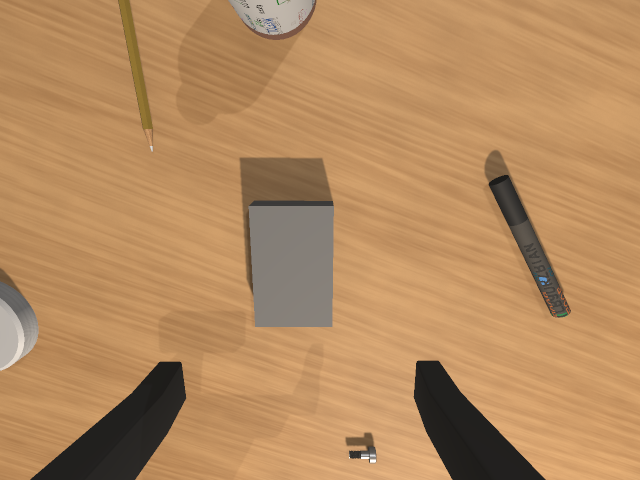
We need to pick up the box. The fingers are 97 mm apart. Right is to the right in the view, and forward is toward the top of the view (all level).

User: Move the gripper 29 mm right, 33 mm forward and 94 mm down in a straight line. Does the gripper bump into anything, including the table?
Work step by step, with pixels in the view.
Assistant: Path of the gripper's tip: [299, 380] to [352, 241]
Height above the table: 177 mm to 83 mm
Nothing is in the way.
Answer: No
